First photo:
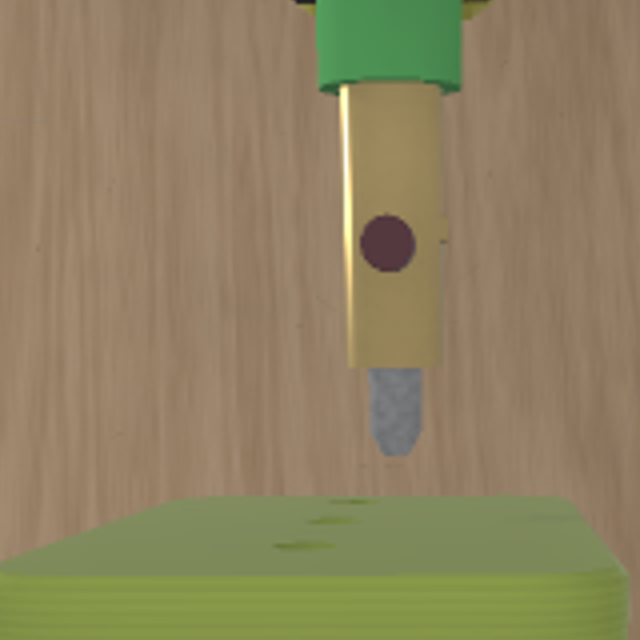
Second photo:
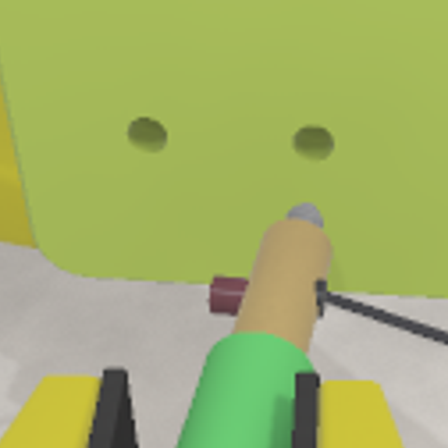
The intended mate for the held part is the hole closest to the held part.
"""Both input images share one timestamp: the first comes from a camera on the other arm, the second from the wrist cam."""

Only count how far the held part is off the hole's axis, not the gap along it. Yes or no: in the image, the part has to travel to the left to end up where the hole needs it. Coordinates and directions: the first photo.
Yes
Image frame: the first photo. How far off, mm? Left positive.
-5 mm
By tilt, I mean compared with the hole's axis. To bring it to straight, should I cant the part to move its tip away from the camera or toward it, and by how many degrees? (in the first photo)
Tip toward the camera, 4°
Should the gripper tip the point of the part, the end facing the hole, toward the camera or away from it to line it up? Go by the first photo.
Toward the camera
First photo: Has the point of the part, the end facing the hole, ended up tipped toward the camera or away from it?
Away from it
